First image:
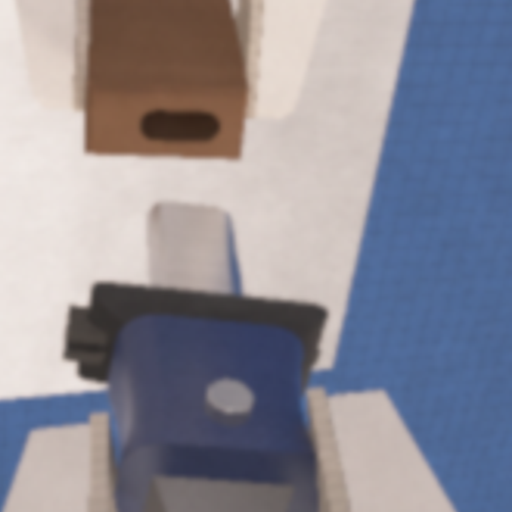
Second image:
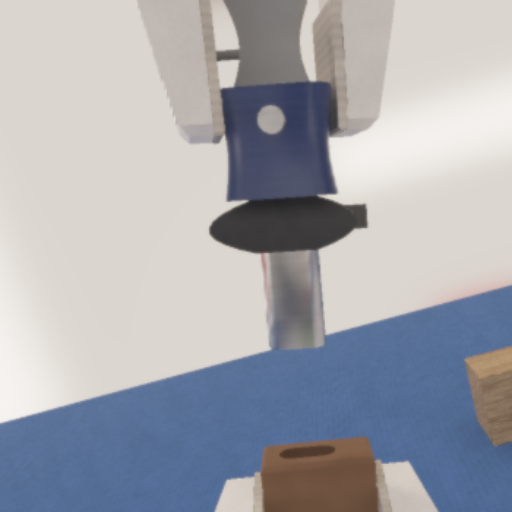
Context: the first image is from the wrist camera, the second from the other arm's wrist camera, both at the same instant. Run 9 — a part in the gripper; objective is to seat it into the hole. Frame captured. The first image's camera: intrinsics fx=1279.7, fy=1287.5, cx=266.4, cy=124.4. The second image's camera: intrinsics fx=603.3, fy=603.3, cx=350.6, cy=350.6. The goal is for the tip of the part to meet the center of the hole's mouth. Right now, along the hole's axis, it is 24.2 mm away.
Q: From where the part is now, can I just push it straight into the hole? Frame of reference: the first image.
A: No. Twist the part 6 deg counterclockwise, as seen from its rear end. Then push it straight in.
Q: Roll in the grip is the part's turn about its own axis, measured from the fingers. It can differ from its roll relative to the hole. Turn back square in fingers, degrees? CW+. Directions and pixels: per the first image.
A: -15°
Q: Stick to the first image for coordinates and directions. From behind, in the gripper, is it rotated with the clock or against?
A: with
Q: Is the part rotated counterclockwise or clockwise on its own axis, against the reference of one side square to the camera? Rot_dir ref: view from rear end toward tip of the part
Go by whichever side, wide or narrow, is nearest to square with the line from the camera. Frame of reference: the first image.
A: Clockwise
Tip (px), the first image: [189, 218]
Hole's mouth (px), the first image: [179, 126]
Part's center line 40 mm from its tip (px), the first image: [211, 433]
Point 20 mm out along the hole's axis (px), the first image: [187, 201]
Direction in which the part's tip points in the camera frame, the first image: [-0.11, -0.52, 0.85]
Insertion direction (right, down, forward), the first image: [-0.11, -0.51, 0.85]
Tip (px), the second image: [297, 345]
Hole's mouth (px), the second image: [307, 451]
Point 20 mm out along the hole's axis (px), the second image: [299, 364]
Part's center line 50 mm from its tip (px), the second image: [274, 88]
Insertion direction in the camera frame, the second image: [0.07, 0.96, 0.26]
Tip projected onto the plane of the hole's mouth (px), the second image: [307, 451]
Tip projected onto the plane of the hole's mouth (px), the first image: [179, 125]
